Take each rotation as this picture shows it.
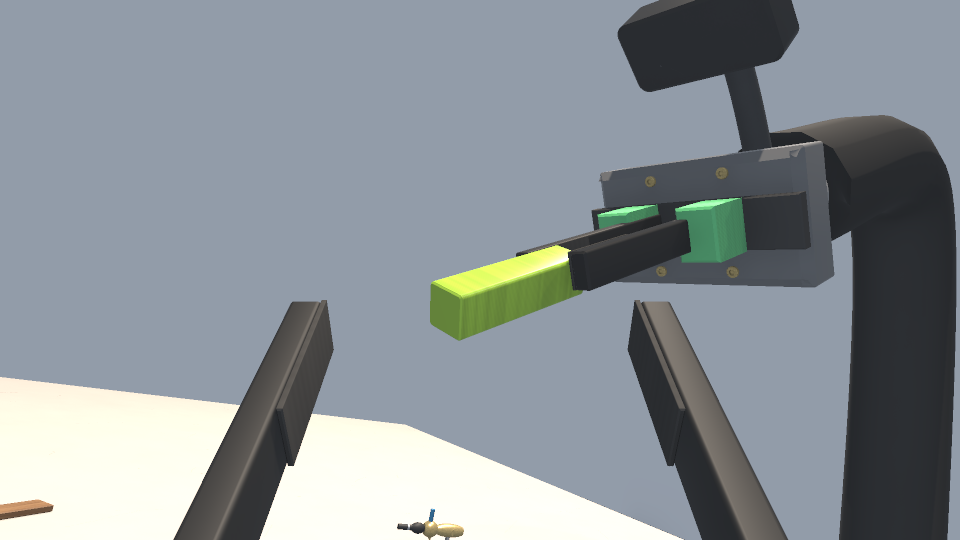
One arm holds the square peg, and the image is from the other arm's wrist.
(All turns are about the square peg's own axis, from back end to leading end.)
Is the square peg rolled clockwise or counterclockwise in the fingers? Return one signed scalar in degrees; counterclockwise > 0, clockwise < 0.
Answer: -17.9
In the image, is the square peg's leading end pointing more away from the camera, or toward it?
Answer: toward
